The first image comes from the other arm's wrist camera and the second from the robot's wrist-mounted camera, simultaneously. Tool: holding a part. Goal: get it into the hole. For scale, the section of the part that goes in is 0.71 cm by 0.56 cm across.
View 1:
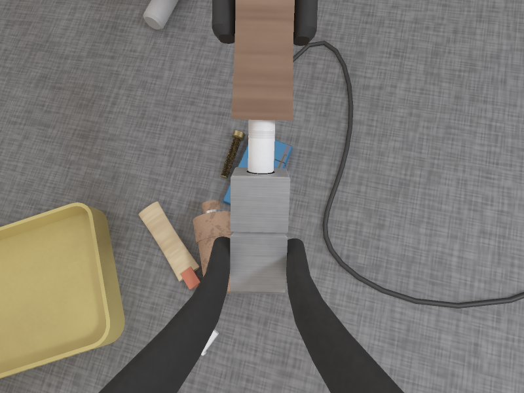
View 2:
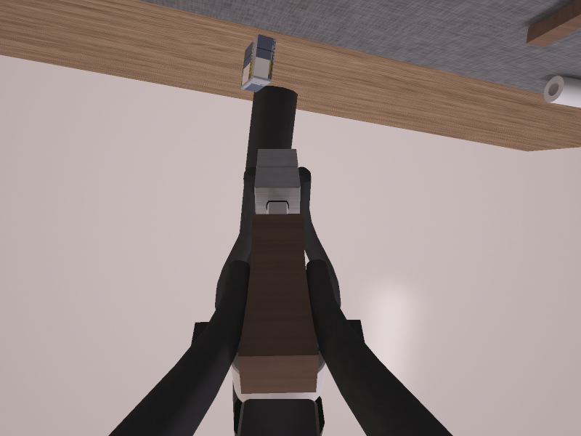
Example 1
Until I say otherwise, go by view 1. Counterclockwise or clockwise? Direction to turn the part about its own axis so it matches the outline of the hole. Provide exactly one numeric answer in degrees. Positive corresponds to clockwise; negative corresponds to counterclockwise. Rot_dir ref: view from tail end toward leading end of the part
0

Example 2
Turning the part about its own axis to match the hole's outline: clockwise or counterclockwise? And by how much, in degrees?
0°

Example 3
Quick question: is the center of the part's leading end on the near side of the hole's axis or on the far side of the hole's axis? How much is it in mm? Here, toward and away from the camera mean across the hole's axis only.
0.0 mm
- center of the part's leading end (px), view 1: (260, 171)
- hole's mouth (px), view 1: (260, 171)
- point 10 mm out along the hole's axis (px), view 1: (261, 135)
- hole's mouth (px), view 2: (277, 206)
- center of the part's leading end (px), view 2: (277, 207)
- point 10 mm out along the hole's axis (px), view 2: (277, 222)
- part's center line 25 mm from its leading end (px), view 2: (277, 251)
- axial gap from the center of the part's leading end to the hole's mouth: 0.1 mm
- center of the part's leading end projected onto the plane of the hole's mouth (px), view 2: (277, 206)
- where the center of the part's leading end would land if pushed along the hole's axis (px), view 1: (260, 171)
